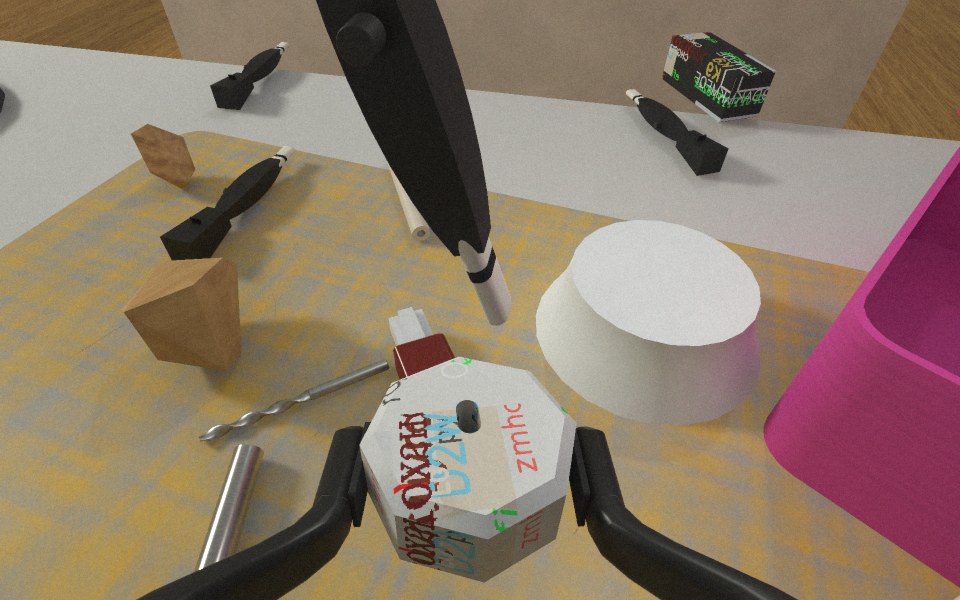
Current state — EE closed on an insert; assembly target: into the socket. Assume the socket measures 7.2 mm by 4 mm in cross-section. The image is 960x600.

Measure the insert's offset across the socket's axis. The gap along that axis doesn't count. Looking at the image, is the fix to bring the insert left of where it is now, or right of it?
The fix is to bring it left.
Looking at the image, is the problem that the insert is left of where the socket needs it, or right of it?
It's right of it.
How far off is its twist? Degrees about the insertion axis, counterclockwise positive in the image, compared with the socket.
-20
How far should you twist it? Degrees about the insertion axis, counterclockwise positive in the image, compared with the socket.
+20
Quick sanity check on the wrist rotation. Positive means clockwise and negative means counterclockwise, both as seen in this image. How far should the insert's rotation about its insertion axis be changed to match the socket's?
-20°
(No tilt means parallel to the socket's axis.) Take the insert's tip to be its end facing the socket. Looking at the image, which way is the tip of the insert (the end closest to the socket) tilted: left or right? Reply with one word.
right
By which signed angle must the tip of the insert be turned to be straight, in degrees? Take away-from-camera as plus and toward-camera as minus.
-4°
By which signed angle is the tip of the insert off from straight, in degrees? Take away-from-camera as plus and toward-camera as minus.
+4°
